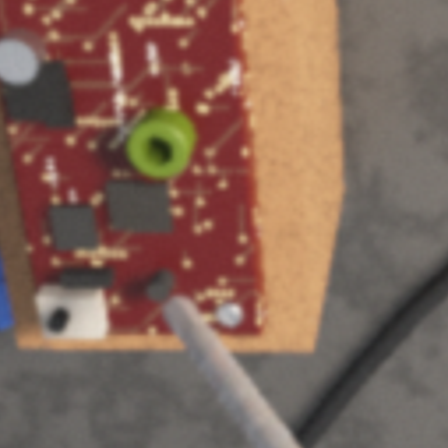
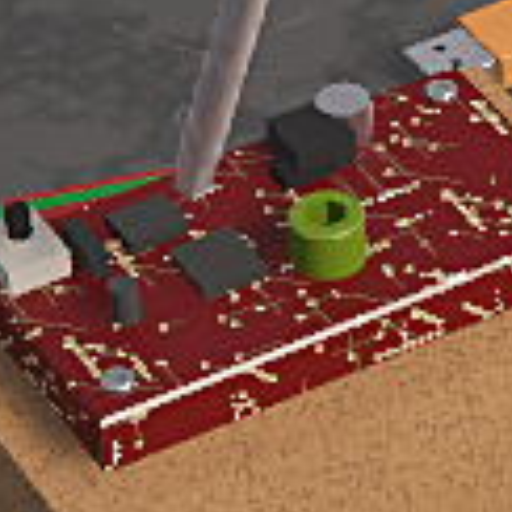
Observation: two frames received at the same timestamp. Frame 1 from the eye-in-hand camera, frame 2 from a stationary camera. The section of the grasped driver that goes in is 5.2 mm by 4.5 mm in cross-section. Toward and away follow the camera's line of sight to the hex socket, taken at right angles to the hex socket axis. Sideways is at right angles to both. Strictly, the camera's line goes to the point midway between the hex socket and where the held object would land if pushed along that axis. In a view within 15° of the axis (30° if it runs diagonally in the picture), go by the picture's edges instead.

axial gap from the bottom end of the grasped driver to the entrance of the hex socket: 17.1 mm
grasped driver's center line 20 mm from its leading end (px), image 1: [220, 369]
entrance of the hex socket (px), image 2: [325, 213]
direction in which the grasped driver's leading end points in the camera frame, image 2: [-0.19, 0.33, 0.92]
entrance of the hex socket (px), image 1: [157, 151]
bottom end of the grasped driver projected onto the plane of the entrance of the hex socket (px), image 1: [194, 260]
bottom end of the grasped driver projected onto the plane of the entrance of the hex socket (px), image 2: [201, 284]
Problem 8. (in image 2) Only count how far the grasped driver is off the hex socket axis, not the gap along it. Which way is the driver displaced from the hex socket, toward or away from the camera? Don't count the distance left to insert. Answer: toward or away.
toward
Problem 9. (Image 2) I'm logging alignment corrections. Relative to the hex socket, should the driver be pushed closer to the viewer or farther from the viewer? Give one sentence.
It should be pushed farther from the viewer.
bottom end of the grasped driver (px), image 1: [176, 307]
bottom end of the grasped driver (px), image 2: [191, 180]
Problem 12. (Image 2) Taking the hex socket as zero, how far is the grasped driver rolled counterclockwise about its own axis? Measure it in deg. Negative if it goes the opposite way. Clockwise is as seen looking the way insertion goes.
2
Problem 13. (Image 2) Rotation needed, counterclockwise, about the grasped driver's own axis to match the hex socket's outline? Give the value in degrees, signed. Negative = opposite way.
-2
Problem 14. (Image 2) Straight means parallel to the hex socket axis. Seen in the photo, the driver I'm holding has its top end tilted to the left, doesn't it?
No
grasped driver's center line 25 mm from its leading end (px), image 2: [215, 99]
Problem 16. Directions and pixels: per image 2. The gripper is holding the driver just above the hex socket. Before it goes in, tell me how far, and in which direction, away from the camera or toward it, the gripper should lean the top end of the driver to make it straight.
29 degrees, away from the camera
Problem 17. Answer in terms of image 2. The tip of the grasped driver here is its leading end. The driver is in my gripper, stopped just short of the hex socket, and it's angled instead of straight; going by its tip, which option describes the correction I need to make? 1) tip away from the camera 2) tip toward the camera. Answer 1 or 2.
2
